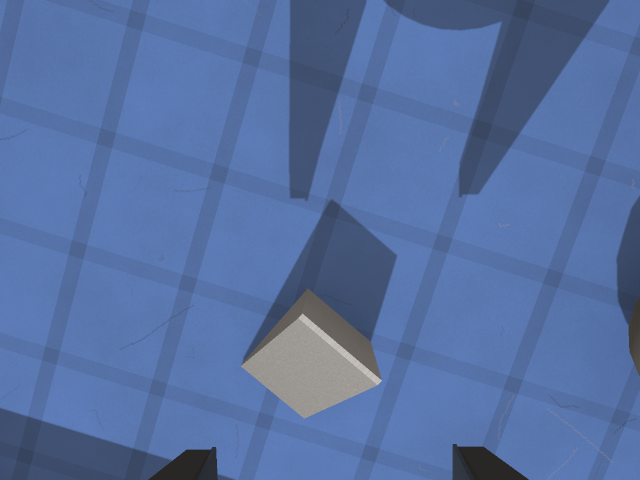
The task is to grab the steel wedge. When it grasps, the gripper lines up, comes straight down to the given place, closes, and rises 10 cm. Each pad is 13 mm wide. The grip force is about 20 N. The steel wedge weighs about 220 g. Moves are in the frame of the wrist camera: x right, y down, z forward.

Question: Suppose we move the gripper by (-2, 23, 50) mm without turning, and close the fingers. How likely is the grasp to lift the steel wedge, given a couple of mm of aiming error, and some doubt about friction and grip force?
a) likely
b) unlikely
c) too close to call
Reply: b

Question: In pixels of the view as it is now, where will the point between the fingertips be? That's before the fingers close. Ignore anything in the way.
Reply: (324, 462)

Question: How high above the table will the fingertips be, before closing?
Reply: 26 mm

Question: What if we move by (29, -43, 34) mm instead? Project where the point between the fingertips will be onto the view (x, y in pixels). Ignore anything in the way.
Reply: (423, 278)

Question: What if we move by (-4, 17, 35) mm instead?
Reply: (317, 464)

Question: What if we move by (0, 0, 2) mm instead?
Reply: (333, 466)

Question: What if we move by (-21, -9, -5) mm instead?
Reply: (241, 441)

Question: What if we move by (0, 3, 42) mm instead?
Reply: (330, 414)
